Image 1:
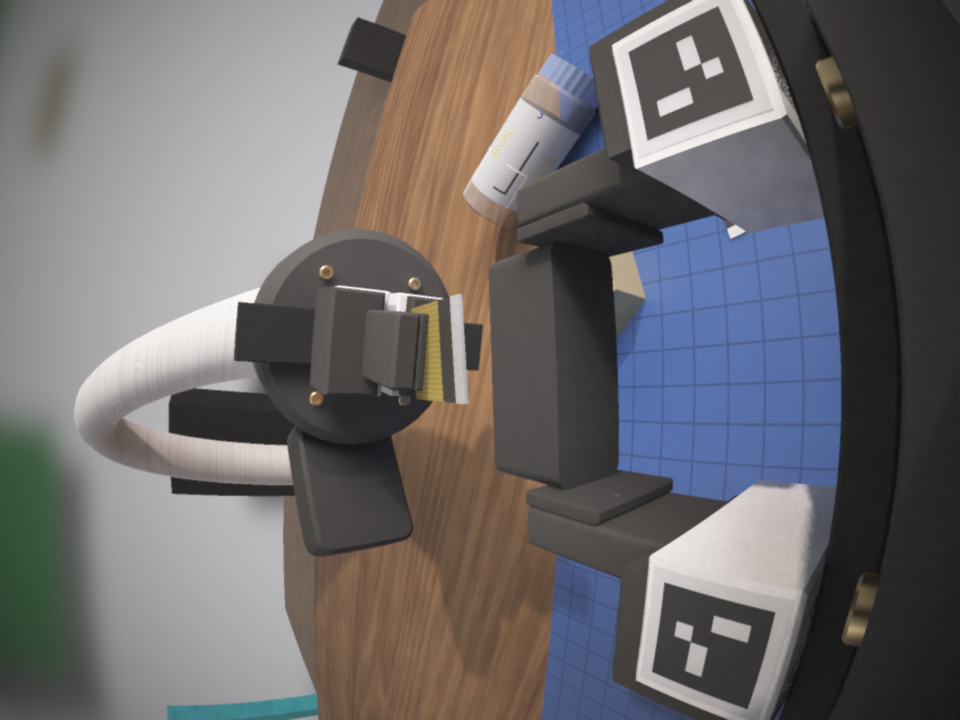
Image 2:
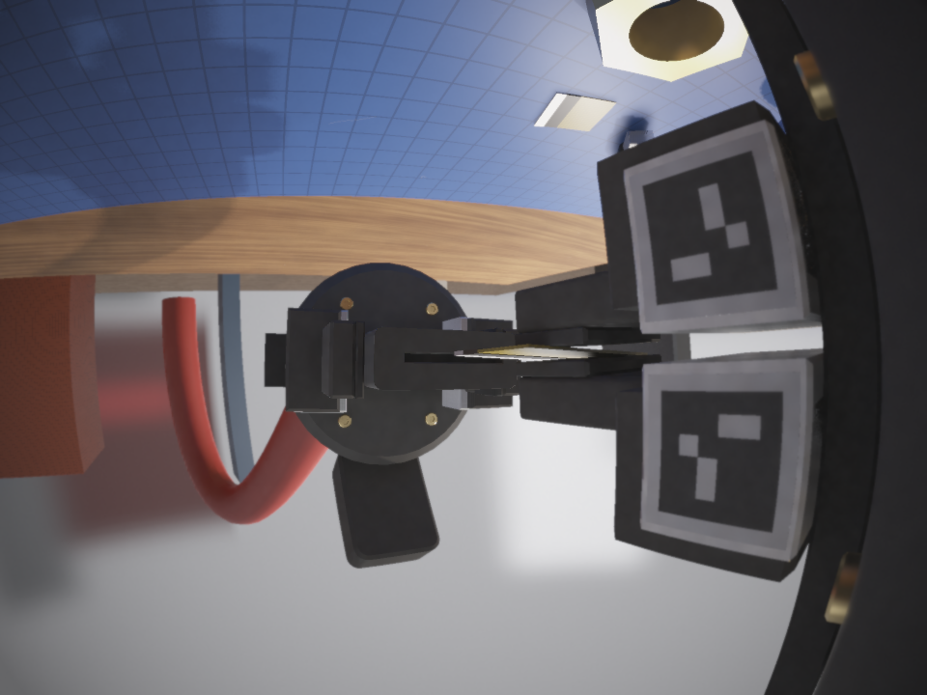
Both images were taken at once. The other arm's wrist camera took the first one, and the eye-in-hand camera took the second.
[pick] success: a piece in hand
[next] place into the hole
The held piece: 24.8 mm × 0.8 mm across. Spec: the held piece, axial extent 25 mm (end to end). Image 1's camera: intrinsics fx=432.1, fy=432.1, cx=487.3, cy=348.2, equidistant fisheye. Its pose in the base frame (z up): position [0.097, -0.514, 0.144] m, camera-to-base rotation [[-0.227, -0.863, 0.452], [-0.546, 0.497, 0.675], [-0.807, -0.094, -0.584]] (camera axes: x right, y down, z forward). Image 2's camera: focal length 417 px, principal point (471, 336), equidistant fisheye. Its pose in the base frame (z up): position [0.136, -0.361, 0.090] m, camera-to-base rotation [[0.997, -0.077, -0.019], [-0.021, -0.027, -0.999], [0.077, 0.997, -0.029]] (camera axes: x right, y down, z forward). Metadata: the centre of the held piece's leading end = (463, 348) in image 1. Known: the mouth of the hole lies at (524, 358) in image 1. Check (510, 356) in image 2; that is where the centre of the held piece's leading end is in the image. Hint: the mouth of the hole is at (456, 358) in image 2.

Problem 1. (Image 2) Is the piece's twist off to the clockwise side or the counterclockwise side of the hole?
clockwise
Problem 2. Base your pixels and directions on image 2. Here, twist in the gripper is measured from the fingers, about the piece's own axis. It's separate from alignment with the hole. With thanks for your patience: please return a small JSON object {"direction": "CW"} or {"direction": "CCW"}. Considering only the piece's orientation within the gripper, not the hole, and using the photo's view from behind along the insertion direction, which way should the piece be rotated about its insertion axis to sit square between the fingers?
{"direction": "CCW"}
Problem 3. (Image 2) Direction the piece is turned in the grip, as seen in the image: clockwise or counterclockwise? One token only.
clockwise
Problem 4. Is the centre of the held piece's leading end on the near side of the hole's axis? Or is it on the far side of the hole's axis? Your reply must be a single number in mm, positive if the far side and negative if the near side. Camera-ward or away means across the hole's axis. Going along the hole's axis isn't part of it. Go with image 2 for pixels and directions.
+2.9
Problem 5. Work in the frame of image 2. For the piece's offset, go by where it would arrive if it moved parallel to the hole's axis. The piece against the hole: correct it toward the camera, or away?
toward the camera
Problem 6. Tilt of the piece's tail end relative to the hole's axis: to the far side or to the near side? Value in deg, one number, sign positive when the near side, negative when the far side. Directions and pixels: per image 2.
0
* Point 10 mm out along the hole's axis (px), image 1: (492, 360)
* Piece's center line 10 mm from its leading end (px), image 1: (441, 351)
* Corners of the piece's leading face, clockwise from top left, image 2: (455, 351), (557, 357), (557, 361), (455, 355)
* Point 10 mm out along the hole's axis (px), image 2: (474, 357)
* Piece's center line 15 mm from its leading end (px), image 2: (554, 353)
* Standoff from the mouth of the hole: 20.8 mm
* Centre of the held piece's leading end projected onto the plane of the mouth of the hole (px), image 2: (467, 359)
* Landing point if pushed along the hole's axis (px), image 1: (523, 342)
